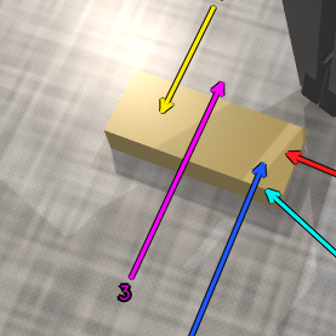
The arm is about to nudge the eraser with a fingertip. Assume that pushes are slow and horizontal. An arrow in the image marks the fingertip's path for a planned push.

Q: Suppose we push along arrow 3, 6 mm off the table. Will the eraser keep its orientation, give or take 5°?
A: No.

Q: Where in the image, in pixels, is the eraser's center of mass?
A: [207, 139]

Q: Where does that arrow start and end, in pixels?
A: From [131, 277] to [221, 83]
